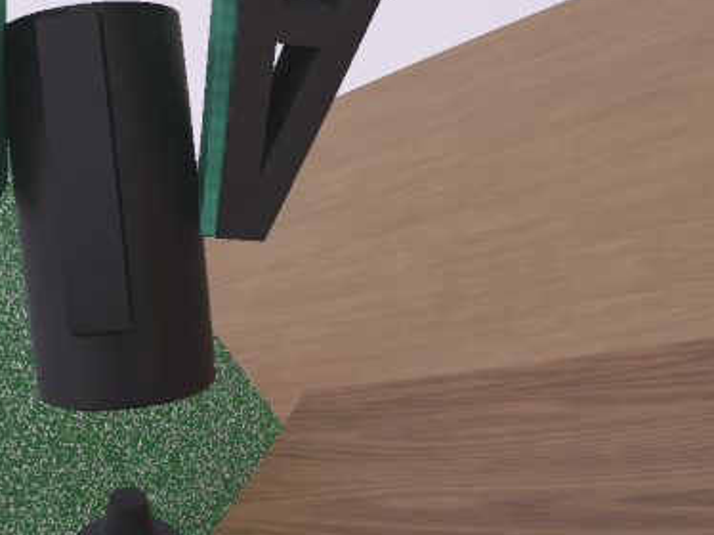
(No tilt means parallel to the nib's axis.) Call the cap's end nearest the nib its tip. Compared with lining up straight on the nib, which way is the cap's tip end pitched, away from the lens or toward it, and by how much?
Toward the lens, 13°
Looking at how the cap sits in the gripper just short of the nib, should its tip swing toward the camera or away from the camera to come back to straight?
Its tip should swing 13° away from the camera.
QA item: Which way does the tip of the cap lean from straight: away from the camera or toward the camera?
The tip leans 13° toward the camera.
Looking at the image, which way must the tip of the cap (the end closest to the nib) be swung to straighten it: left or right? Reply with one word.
left
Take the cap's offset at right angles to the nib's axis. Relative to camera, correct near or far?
Near
